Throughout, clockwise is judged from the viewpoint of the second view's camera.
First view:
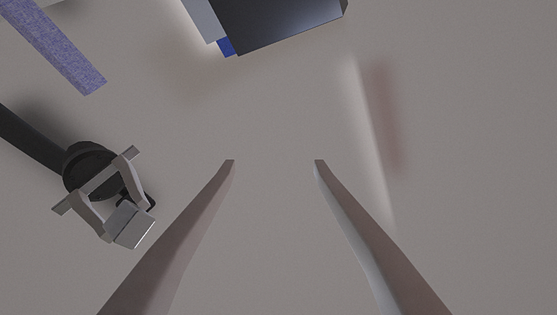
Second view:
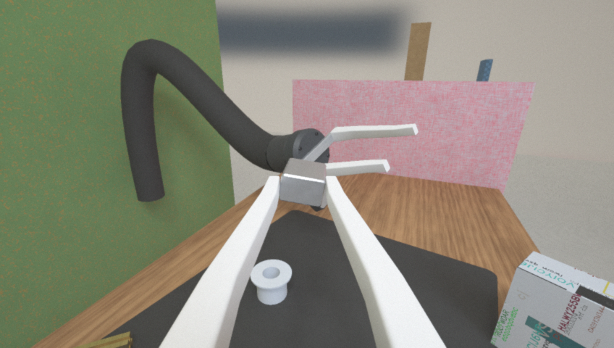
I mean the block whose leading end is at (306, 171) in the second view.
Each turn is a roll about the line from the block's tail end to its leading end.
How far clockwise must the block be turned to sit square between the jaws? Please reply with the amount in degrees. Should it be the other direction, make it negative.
-9
